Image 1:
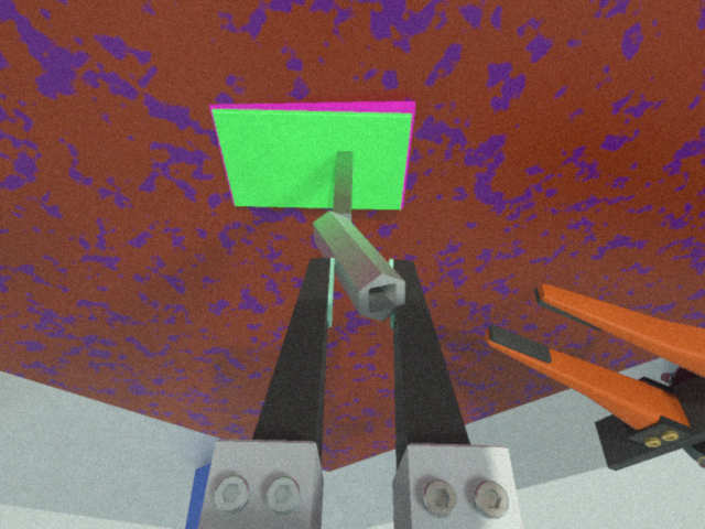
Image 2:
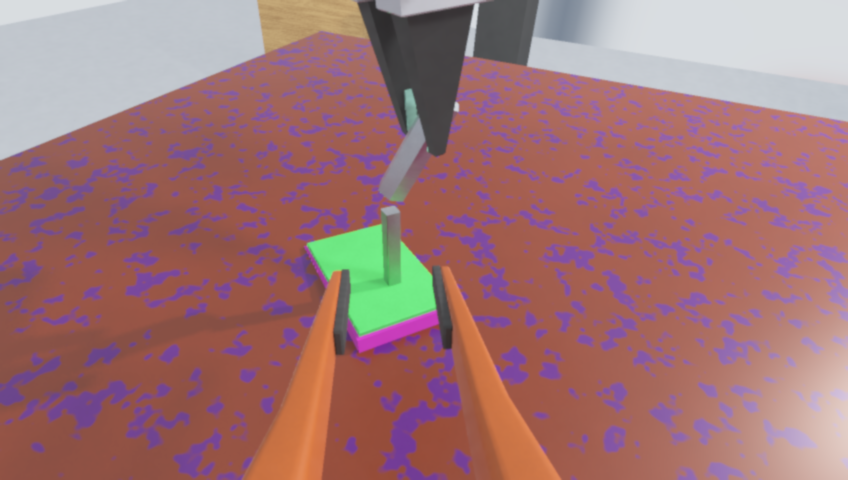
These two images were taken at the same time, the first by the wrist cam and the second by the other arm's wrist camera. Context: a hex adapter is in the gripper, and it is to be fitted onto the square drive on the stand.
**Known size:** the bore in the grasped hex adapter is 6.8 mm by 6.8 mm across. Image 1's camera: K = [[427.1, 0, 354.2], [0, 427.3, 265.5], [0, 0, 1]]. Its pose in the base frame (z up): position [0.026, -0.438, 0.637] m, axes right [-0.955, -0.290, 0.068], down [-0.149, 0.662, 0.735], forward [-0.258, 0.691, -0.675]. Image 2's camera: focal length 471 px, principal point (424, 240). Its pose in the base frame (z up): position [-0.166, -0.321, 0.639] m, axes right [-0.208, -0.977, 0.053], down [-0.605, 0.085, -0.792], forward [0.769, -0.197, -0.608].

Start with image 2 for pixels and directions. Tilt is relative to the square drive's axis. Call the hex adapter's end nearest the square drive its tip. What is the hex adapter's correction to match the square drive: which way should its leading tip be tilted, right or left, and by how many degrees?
Right, 26 degrees
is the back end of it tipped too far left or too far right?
right
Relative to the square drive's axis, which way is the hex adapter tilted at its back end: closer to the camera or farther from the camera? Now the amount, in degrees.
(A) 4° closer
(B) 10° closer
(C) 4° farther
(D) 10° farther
B
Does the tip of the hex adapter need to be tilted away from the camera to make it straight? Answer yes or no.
no
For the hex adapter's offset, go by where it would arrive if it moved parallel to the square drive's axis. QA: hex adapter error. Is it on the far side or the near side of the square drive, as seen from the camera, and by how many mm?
Far side, 3.9 mm
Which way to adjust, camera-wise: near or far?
Near.
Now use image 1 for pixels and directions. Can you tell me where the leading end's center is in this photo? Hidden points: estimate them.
(330, 229)
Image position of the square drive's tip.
(341, 220)
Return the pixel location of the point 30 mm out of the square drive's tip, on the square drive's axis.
(337, 290)
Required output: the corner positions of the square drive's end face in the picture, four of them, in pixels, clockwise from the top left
(331, 213), (351, 213), (351, 228), (332, 227)
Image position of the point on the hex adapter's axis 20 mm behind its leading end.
(349, 254)
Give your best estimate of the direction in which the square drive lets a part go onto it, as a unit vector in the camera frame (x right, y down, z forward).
[0.02, -0.74, 0.68]
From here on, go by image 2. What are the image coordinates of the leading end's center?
(391, 192)
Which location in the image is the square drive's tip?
(390, 210)
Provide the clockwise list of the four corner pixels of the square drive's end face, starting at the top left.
(380, 208), (394, 205), (400, 212), (386, 215)
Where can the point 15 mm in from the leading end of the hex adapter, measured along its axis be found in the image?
(407, 164)
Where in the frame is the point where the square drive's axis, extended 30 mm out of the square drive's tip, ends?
(388, 142)
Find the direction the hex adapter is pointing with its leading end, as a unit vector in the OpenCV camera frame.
[-0.47, 0.67, 0.58]
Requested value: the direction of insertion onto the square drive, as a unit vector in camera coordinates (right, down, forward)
[-0.01, 0.84, 0.55]
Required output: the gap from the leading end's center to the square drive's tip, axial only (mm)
6.6
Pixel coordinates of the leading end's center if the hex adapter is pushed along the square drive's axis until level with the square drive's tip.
(391, 205)
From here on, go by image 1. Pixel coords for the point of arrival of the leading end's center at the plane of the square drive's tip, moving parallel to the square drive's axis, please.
(331, 216)
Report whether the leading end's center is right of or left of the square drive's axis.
left
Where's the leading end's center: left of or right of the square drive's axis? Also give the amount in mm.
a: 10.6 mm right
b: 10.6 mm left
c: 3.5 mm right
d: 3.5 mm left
d
